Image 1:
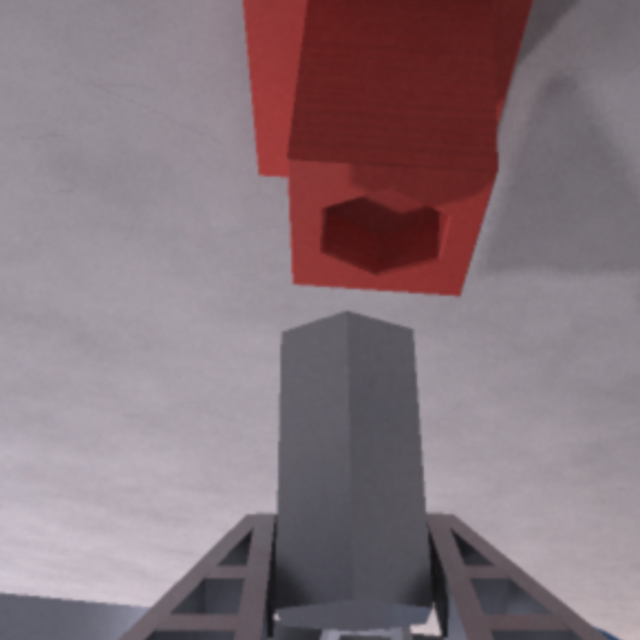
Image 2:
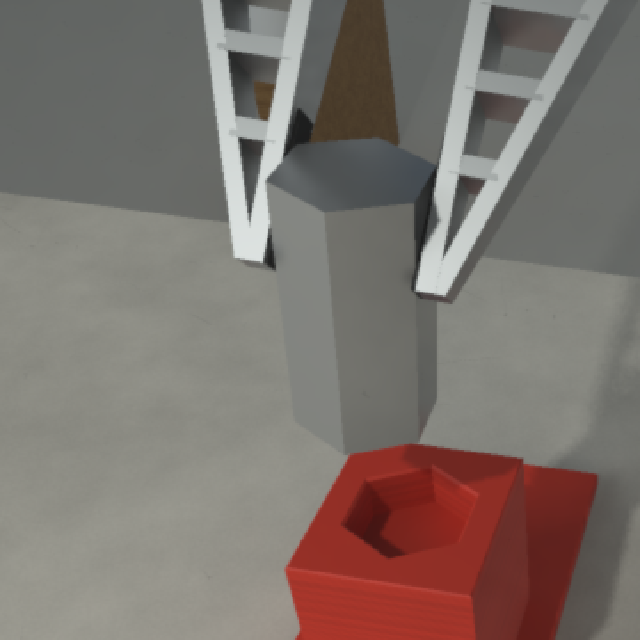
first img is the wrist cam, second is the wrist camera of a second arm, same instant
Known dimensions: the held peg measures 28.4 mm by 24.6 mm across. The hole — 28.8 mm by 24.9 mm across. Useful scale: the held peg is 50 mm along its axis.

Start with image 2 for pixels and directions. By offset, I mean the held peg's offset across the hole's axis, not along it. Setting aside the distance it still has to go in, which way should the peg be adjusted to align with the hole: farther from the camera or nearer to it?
Nearer
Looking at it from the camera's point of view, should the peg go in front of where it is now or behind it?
front
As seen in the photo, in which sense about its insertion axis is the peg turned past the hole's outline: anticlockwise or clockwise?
anticlockwise
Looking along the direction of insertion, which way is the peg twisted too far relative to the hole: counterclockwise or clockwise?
counterclockwise
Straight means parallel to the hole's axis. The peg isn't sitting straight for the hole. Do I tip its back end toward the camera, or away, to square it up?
Away
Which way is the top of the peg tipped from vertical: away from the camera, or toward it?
toward
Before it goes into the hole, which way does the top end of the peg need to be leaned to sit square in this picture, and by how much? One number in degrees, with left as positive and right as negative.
4°
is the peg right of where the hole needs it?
no
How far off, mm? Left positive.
6 mm
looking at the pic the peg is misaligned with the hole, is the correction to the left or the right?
to the right
